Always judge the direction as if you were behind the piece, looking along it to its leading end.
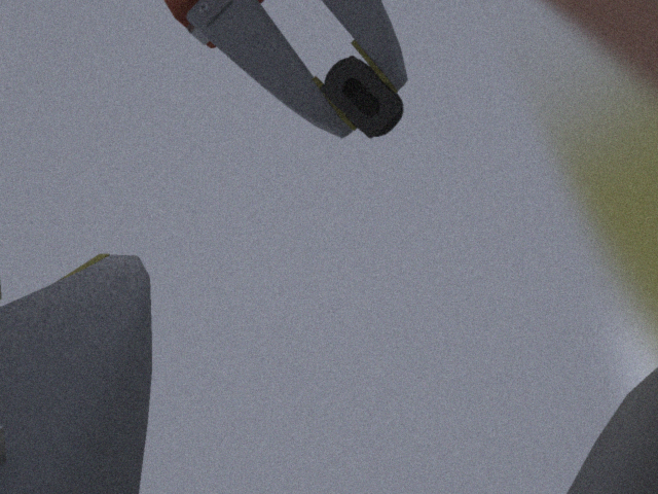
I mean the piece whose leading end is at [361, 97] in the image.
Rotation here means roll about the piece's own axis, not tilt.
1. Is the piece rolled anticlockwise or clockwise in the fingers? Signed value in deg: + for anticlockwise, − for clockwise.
-4

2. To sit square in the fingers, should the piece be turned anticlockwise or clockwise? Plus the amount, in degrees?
4 deg anticlockwise
